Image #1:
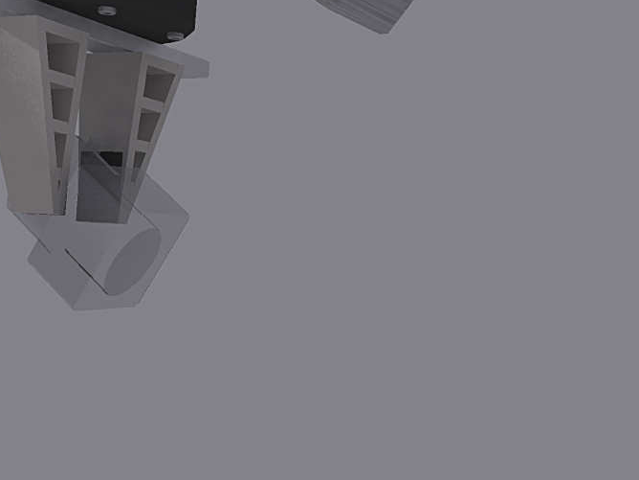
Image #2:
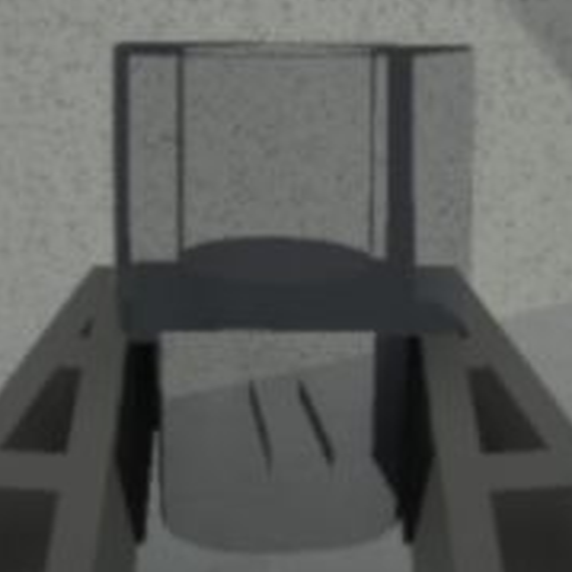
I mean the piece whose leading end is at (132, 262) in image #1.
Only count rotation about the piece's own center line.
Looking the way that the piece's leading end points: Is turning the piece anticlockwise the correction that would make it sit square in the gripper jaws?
Yes
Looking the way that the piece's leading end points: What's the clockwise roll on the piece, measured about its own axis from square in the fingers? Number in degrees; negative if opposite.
6
